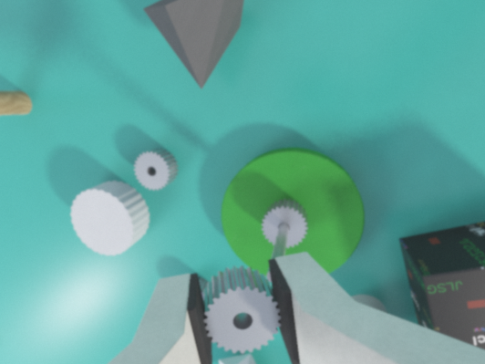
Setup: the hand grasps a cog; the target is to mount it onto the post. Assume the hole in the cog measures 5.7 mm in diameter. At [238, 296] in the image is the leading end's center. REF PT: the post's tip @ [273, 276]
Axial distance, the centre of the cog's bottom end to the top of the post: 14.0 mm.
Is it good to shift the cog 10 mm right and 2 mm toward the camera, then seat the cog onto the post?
No. Swing the cog's back end 17 degrees left and 7 degrees away from the camera, pivoting on its leading end. Then make that move, and push it straight on.
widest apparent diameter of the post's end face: 15 px
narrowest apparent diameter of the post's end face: 12 px
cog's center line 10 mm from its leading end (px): [241, 315]
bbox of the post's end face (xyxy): [266, 270, 281, 283]
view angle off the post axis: 32 degrees
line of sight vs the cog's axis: 33 degrees
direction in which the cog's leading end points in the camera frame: [-0.04, -0.30, 0.95]
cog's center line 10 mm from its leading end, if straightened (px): [230, 316]
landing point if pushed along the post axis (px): [246, 273]
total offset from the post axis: 10 mm
